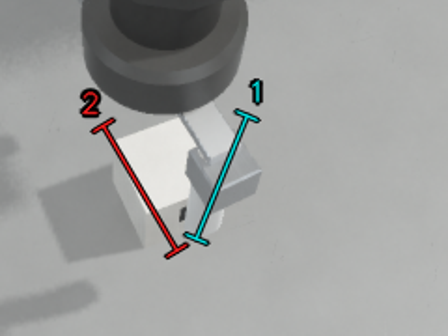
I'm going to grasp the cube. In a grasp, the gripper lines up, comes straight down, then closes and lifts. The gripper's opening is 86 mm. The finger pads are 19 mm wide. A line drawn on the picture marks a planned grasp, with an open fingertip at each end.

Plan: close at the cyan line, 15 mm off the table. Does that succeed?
No.
